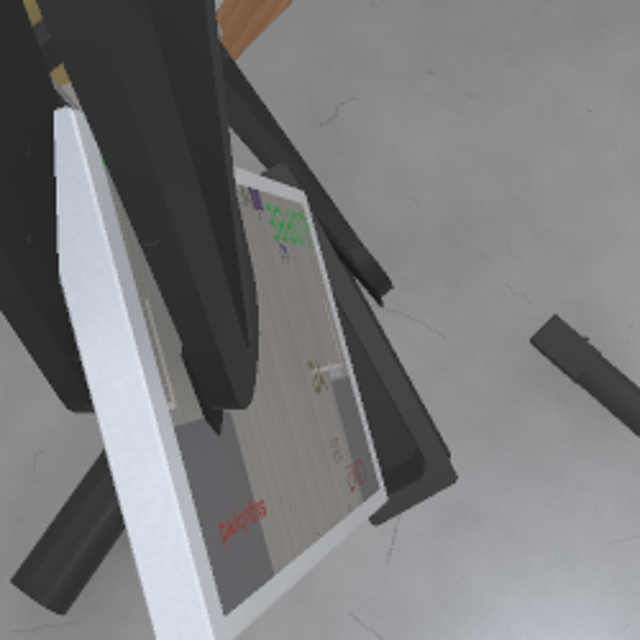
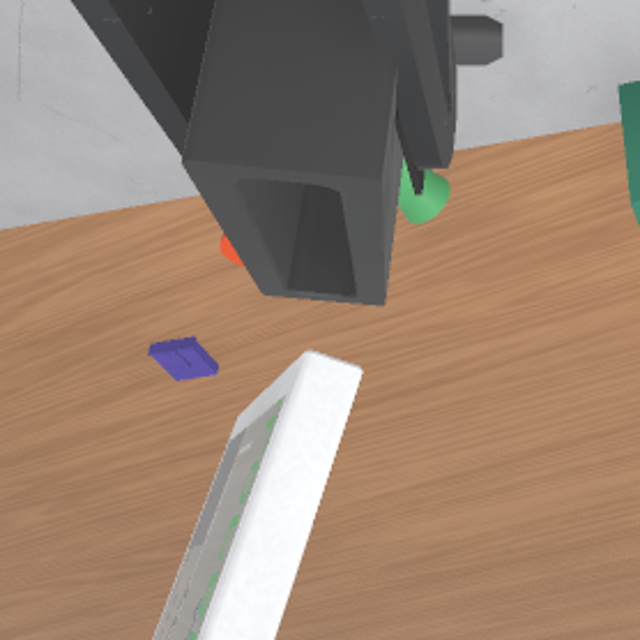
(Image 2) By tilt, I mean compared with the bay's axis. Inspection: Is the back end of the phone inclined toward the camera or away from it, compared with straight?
The back end is inclined 5° toward the camera.

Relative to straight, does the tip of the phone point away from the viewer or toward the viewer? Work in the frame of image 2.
away

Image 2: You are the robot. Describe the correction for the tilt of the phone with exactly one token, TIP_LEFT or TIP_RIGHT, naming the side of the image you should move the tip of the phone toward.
TIP_LEFT

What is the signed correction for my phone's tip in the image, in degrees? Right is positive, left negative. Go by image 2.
-12°

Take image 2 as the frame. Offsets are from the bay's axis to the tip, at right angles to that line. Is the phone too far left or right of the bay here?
right

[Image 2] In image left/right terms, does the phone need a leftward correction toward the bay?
Yes
